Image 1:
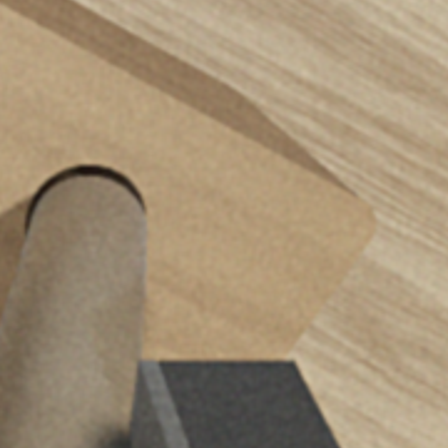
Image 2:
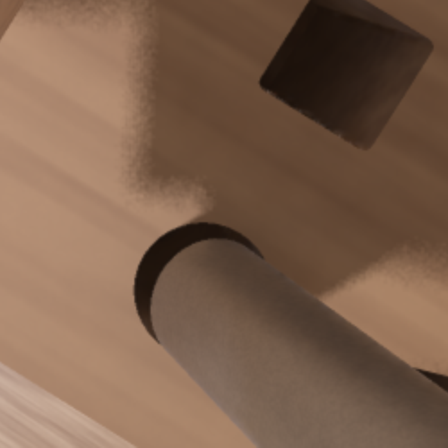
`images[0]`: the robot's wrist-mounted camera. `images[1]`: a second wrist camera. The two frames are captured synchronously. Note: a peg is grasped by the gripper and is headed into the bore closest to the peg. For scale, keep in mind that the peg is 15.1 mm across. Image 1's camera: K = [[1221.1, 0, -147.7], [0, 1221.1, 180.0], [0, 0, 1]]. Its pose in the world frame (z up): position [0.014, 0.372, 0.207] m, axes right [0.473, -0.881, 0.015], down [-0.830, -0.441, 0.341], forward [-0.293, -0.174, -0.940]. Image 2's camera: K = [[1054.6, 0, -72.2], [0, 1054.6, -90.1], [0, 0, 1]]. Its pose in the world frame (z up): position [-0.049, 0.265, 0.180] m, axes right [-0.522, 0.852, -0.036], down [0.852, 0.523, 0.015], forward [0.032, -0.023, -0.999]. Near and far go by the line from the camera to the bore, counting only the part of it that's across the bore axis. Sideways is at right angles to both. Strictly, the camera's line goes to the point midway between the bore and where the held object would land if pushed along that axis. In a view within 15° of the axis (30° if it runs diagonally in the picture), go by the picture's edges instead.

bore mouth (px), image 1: (85, 221)
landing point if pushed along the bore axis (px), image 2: (204, 291)
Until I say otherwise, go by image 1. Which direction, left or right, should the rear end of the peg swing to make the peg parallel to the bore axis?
right
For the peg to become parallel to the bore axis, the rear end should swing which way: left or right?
right
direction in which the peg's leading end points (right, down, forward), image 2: [-0.22, -0.06, 0.97]
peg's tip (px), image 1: (88, 230)
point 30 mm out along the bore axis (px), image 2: (278, 416)
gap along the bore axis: 3.5 mm
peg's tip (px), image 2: (211, 303)
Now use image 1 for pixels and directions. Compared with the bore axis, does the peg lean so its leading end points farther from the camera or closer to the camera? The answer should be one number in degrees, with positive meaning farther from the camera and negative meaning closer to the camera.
9
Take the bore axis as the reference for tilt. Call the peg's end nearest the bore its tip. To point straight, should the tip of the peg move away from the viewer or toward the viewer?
toward
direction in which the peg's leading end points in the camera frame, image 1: [0.24, -0.31, 0.92]
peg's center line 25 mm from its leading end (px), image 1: (75, 306)
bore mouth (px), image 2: (203, 291)
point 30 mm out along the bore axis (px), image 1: (137, 321)
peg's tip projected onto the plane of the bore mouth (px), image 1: (83, 221)
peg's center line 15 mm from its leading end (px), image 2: (282, 365)
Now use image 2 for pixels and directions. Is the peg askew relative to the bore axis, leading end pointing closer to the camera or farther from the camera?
closer
